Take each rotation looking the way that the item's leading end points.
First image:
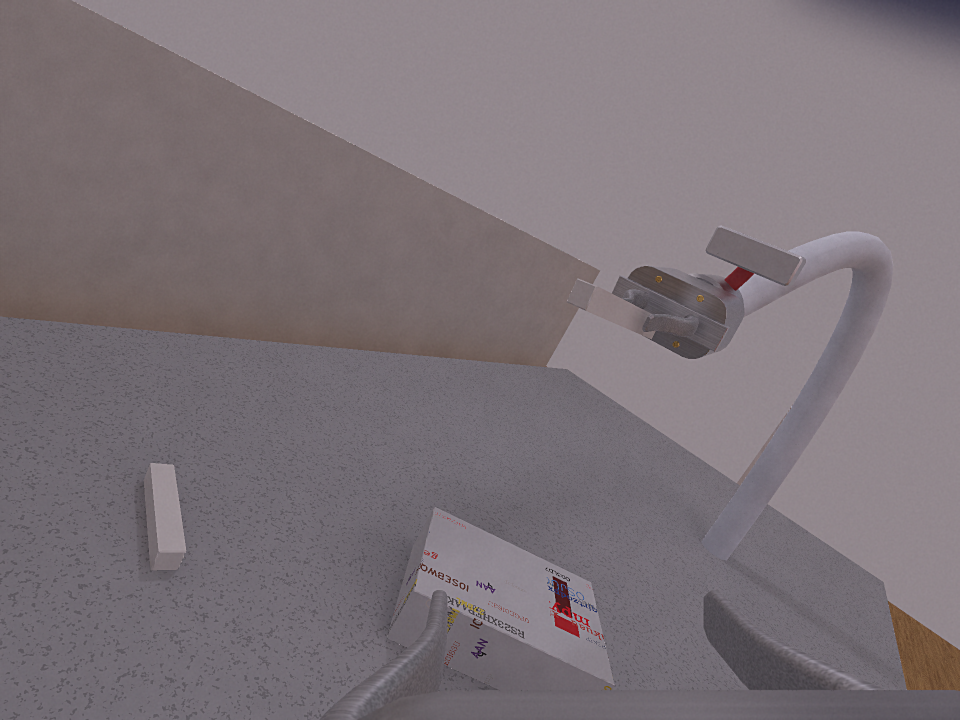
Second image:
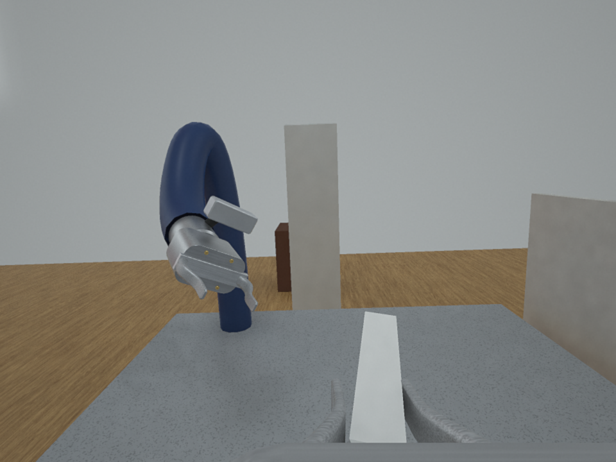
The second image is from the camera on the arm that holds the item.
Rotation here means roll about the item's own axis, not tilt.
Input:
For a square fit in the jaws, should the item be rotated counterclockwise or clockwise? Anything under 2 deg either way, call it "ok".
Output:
Counterclockwise
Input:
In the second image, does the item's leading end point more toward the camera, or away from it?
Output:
Away
